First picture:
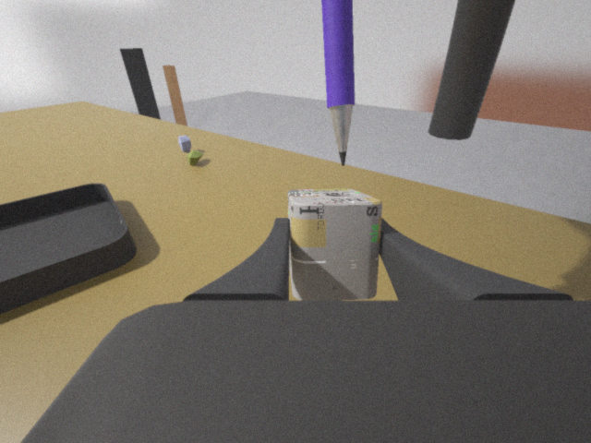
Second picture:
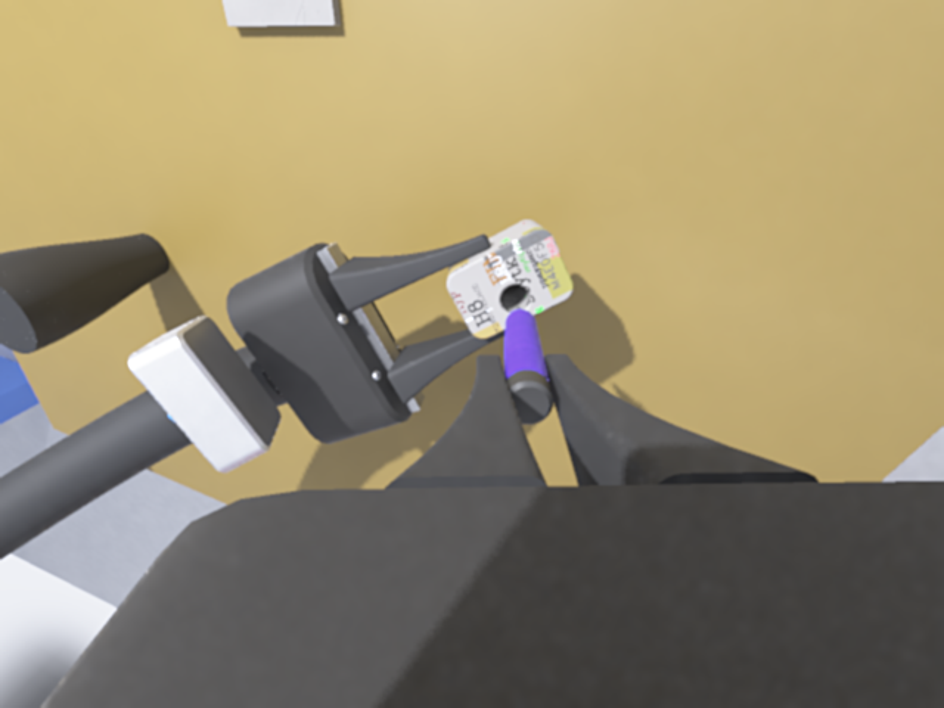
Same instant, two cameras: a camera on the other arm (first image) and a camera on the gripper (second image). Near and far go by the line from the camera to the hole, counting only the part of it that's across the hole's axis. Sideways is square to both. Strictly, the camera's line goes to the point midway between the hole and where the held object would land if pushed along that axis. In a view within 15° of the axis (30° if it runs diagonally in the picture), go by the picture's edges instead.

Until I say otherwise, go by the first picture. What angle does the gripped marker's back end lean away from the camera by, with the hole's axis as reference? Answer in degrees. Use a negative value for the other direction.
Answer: -5
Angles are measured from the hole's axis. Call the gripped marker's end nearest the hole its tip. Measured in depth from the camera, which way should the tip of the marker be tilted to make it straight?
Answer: Toward the camera
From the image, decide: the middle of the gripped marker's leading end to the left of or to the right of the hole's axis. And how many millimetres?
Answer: Right, 0.2 mm
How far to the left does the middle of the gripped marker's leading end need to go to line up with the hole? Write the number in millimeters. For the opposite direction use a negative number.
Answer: 0.2
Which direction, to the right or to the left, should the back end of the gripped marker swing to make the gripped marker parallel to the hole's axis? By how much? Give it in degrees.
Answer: Right, 4°
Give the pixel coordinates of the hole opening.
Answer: [341, 194]
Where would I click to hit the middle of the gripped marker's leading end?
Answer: [343, 165]
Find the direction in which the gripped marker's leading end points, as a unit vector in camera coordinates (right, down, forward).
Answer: [0.09, 0.95, 0.29]
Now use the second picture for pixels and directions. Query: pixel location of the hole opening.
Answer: [515, 299]
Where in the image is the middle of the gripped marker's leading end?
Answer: [518, 308]
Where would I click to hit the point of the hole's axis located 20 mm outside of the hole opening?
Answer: [520, 312]
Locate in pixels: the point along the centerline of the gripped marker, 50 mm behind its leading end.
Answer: [522, 345]
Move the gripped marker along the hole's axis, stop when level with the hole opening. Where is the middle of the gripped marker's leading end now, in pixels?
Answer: [515, 299]
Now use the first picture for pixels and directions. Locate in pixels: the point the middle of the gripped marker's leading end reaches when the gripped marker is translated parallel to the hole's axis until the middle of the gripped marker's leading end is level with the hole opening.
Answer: [342, 194]
